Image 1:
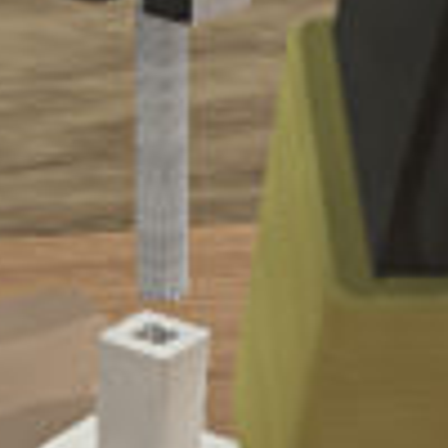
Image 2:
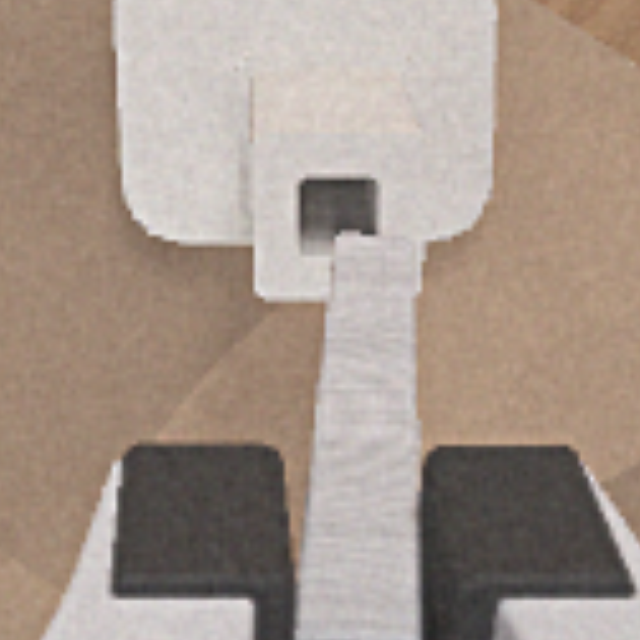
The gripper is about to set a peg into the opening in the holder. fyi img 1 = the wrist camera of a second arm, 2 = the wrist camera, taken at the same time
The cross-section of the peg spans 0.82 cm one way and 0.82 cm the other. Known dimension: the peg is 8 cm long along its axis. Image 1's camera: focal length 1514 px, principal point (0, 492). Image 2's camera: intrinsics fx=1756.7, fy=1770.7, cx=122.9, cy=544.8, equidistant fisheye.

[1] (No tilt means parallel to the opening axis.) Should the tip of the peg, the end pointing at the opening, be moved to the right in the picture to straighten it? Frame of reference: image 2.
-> No
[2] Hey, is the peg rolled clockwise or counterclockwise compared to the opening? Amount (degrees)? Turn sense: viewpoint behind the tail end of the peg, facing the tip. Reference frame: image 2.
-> clockwise, 1 degree
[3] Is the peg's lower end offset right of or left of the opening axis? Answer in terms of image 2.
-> right
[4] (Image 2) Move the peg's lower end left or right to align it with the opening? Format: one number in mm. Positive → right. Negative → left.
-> -3
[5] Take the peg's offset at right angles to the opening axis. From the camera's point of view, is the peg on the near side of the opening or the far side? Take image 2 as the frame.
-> The far side.
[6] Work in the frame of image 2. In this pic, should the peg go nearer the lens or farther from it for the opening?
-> Nearer
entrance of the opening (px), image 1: (154, 334)
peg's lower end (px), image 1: (162, 295)
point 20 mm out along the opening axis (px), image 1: (159, 250)
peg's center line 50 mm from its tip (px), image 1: (161, 64)
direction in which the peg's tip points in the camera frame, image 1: [0.06, 0.88, 0.47]
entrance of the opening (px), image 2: (338, 217)
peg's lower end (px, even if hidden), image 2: (372, 271)
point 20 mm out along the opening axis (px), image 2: (347, 277)
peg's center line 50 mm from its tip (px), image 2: (363, 482)
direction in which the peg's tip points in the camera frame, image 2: [0.14, -0.46, 0.87]
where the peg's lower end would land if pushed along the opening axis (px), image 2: (366, 238)
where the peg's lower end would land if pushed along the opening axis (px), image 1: (159, 341)
